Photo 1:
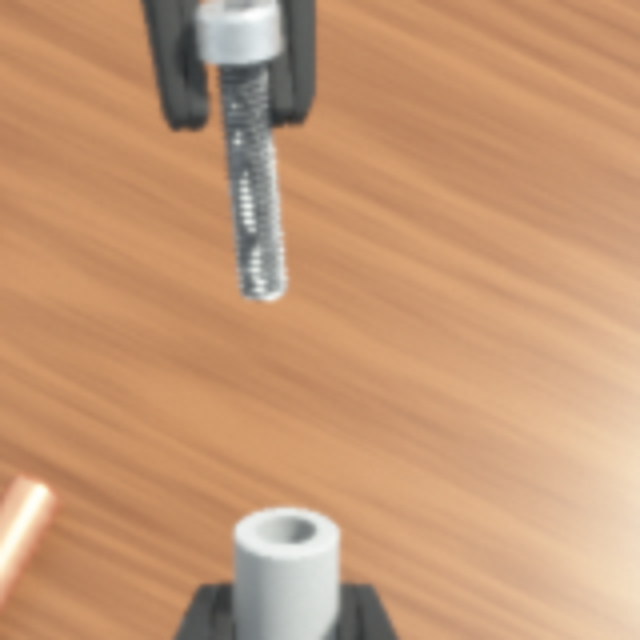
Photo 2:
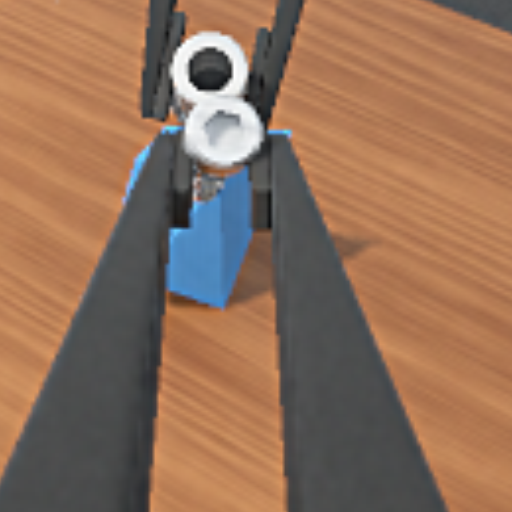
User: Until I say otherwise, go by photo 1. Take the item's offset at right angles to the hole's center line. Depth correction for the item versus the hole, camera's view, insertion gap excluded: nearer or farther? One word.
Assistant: nearer
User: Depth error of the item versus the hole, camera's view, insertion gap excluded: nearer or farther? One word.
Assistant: farther
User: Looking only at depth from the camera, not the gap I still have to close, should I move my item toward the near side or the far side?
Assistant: Toward the near side.
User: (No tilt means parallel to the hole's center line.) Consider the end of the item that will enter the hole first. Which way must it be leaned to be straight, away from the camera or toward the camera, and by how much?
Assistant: Toward the camera, 7°
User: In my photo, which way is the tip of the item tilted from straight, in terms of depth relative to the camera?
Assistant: Away from the camera
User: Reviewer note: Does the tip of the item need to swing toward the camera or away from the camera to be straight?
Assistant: The tip needs to swing 7° toward the camera.
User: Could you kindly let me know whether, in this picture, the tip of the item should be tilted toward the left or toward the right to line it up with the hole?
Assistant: The tip should be tilted toward the left.
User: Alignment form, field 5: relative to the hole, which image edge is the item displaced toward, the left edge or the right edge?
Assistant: Left edge
